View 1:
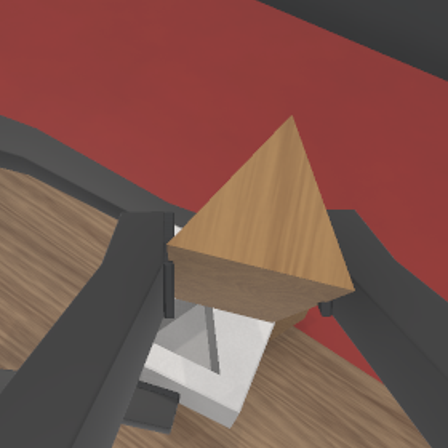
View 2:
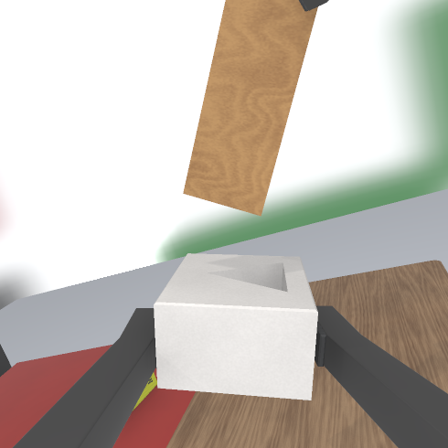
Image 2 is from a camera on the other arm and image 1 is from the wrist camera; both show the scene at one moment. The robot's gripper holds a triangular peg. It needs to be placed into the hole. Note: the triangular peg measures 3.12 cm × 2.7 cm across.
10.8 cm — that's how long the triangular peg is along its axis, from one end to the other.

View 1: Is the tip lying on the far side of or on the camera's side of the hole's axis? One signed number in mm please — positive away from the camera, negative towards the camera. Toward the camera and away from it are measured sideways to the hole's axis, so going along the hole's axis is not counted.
10
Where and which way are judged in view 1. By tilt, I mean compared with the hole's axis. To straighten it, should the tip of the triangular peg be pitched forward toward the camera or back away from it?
The tip should be pitched forward toward the camera.
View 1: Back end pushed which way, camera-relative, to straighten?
Away from the camera.
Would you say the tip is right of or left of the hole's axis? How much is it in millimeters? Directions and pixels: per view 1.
Right, 10 mm
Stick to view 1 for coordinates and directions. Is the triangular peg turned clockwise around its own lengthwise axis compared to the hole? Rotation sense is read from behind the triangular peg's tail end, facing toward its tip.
No
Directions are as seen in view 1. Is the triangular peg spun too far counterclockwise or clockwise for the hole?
Counterclockwise
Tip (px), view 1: [228, 281]
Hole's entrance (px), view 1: [185, 325]
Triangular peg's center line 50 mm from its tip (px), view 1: [242, 260]
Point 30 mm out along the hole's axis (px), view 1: [190, 297]
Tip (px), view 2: [229, 204]
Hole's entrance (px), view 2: [258, 274]
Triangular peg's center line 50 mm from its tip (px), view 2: [265, 62]
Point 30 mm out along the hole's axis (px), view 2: [261, 192]
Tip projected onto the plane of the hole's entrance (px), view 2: [229, 267]
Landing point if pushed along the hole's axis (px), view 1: [221, 306]
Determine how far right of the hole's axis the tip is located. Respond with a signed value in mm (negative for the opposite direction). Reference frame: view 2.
-11
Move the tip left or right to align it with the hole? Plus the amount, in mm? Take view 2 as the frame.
Right, 11 mm
